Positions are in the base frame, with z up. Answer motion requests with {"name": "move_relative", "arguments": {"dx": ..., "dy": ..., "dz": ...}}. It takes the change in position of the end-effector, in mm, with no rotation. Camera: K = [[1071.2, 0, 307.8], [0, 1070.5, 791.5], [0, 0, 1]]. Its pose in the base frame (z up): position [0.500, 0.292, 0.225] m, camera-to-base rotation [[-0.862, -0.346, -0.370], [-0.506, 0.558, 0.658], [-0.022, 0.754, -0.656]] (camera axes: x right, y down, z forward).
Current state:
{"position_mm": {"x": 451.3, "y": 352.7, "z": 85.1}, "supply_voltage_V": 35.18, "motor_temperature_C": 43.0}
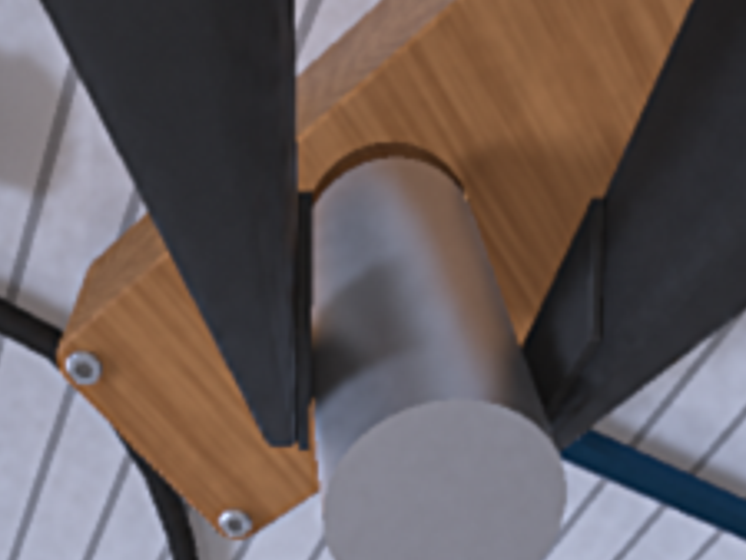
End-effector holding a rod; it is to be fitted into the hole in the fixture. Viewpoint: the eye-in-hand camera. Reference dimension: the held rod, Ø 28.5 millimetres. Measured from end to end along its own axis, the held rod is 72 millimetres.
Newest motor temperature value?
43.0 C

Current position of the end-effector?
{"x": 451.3, "y": 352.7, "z": 85.1}
